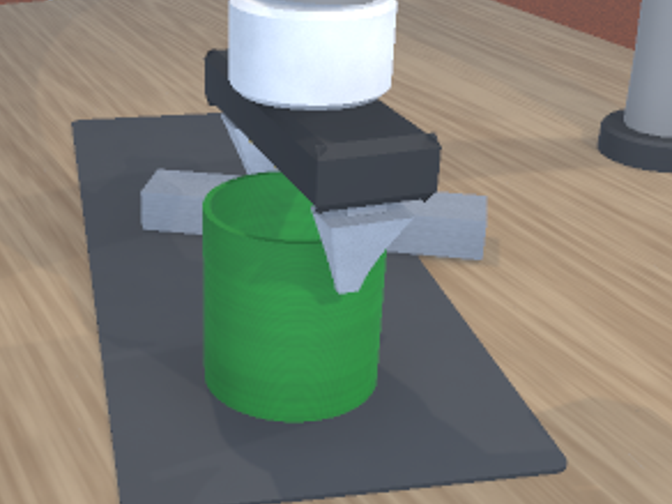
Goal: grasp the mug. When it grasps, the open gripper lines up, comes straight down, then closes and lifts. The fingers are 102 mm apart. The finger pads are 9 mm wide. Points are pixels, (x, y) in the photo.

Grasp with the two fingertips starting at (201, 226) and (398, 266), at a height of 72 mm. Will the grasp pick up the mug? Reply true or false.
true
